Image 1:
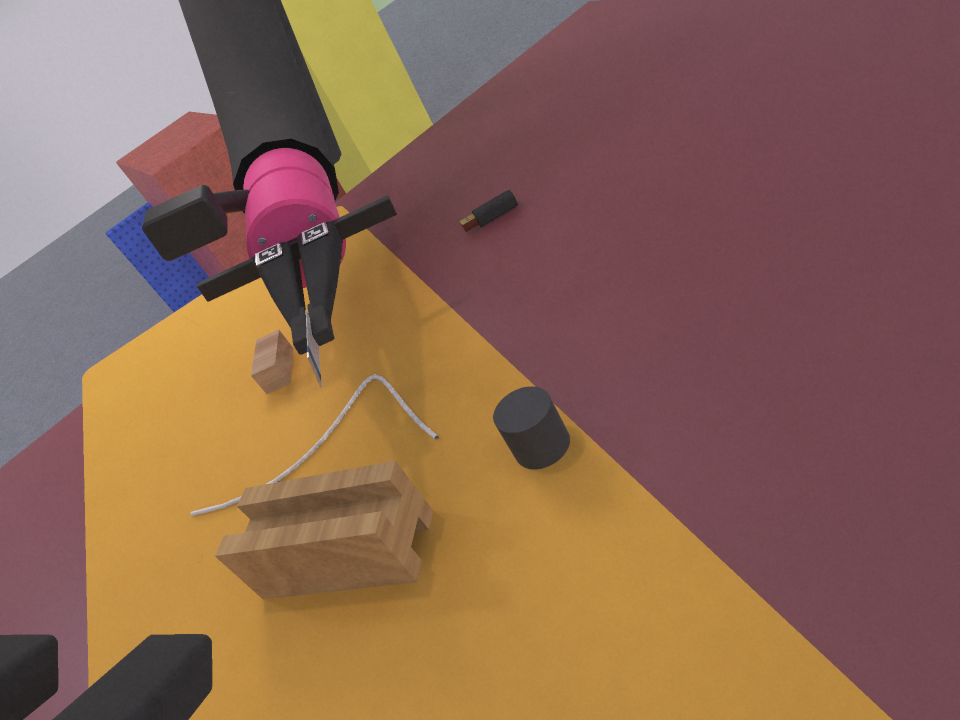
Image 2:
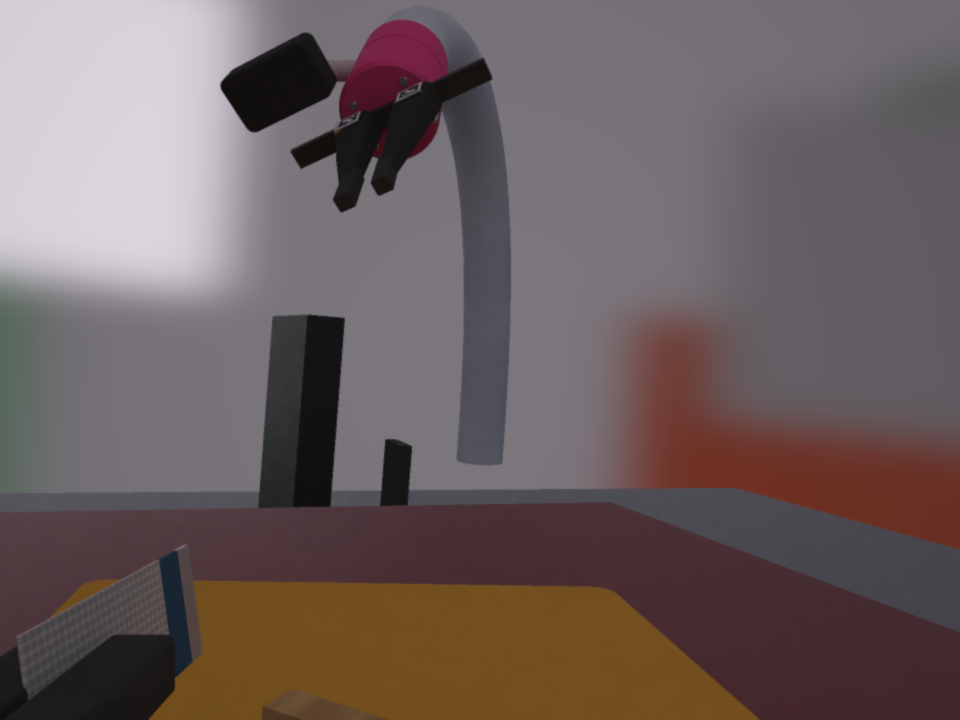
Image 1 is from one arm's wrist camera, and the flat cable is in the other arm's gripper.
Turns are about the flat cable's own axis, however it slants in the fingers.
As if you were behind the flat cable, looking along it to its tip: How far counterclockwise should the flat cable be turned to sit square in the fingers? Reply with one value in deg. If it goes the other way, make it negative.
-8
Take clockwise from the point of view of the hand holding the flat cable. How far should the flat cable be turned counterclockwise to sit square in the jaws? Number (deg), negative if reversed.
-8
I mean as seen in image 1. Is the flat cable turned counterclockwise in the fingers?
no
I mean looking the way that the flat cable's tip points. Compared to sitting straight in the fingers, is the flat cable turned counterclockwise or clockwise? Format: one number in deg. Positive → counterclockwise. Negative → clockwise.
8
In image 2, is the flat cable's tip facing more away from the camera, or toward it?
away
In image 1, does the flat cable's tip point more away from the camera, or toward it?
toward
